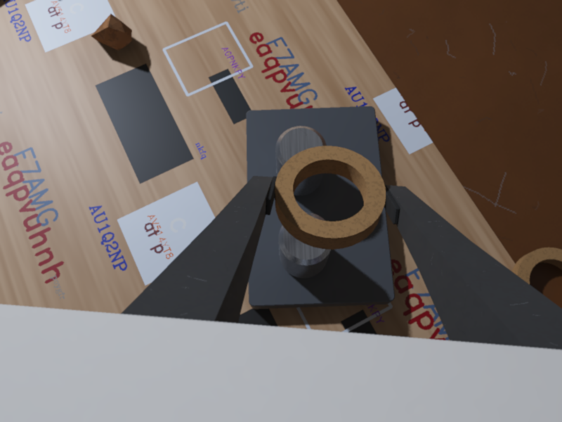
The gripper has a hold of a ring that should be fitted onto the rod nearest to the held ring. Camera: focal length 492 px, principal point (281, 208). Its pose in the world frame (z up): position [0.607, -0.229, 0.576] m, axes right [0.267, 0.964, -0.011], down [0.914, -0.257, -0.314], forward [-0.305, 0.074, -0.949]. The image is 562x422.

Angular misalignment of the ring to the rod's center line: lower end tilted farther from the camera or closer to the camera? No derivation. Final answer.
Closer
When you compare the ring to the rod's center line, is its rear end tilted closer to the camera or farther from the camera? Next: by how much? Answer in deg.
13° farther
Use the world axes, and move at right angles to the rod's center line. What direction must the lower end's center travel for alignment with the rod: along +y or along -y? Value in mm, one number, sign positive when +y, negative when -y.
-5.9
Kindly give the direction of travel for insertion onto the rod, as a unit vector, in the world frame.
[0.00, 0.00, -1.00]
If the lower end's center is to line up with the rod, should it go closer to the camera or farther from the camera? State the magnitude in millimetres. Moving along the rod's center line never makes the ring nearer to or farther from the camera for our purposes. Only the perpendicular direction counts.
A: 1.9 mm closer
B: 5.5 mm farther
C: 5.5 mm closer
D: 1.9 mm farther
A
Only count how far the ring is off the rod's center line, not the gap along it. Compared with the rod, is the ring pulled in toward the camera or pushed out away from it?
Pushed out
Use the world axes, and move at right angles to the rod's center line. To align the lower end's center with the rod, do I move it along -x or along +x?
-x
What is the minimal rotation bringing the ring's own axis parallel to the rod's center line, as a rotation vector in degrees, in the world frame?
[5, 13, 0]
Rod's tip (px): (305, 237)
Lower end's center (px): (328, 202)
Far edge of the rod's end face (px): (310, 215)
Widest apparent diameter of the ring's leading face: 106 px
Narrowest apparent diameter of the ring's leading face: 89 px
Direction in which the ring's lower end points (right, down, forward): [-0.01, 0.53, 0.85]
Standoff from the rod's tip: 43.6 mm
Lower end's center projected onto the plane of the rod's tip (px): (319, 235)
